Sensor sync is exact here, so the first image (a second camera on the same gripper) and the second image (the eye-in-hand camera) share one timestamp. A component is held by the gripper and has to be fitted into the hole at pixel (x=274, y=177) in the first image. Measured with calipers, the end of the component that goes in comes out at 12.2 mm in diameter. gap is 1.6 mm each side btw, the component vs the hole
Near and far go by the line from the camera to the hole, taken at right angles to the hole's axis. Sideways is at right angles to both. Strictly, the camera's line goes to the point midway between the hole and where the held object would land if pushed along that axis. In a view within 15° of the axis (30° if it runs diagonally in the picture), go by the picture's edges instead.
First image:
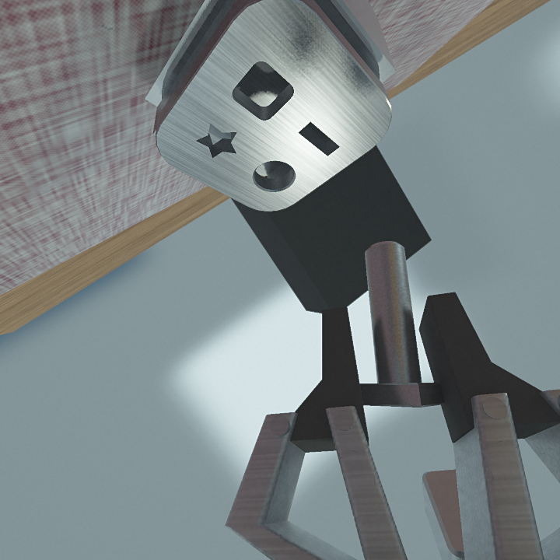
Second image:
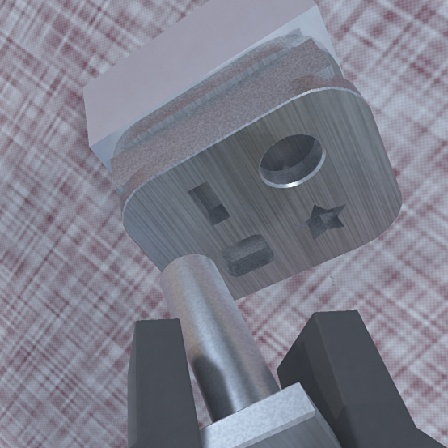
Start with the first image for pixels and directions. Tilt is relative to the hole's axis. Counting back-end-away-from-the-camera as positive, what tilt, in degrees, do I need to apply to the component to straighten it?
-8 degrees
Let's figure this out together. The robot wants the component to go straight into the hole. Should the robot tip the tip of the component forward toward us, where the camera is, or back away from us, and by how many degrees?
Back away from us, 8 degrees.
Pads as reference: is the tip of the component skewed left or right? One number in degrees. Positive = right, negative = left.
5
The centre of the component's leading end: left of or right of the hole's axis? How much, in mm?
34.2 mm right
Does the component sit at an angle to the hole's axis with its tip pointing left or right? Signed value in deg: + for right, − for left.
5
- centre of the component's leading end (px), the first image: (383, 246)
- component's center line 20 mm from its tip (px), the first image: (390, 307)
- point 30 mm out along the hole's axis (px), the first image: (278, 242)
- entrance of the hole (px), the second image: (291, 161)
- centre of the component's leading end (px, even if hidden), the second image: (186, 273)
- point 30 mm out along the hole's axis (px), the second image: (332, 241)
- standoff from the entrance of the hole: 38.1 mm
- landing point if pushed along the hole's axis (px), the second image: (159, 166)
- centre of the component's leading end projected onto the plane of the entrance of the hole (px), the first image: (363, 160)
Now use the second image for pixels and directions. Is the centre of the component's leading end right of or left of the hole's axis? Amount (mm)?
30.5 mm left
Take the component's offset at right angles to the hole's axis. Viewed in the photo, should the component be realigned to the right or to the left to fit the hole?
Right
